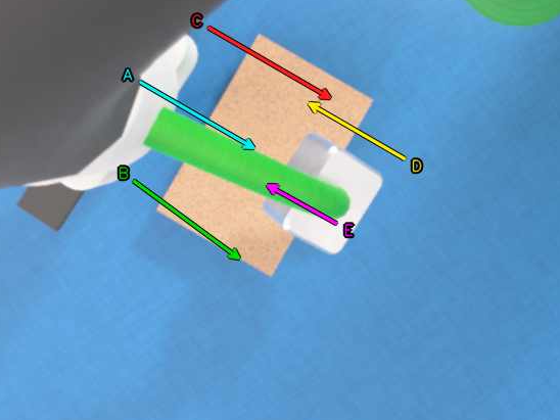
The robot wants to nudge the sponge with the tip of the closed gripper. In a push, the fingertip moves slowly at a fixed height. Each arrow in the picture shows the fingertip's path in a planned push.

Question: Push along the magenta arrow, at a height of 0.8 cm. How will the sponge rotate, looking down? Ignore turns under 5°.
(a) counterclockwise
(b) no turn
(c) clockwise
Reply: c

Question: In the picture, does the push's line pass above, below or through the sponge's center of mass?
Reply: Below it

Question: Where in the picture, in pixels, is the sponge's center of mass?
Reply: (265, 154)

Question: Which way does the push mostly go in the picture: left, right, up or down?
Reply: left
